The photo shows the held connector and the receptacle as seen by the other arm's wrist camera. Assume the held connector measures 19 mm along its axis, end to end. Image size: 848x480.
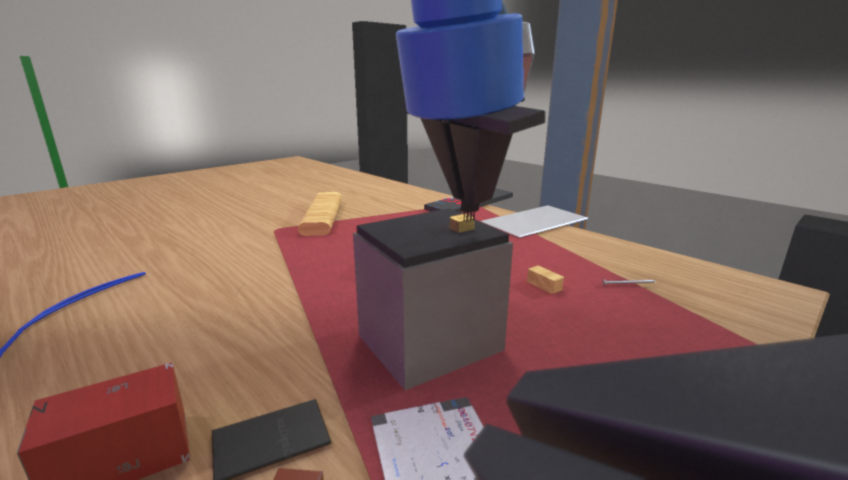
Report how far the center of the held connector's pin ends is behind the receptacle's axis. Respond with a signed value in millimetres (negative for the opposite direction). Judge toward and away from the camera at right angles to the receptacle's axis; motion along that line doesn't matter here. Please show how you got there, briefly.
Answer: Tip at (468, 220), receptacle at (462, 217)
Gap along the axis ≈ 1.2 mm
Pushed straight in, it lands at (468, 222)
Its miss has a component of 4.7 px toward the viewer
Scale that way ≈ 0.53 px/mm
Offset = 4.7 / 0.53 = 8.9 mm
Final answer: -8.9

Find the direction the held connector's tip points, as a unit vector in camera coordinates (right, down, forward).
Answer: [-0.03, 0.92, 0.39]

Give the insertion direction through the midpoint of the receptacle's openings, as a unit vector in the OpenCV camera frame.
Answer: [0.00, 0.93, 0.36]
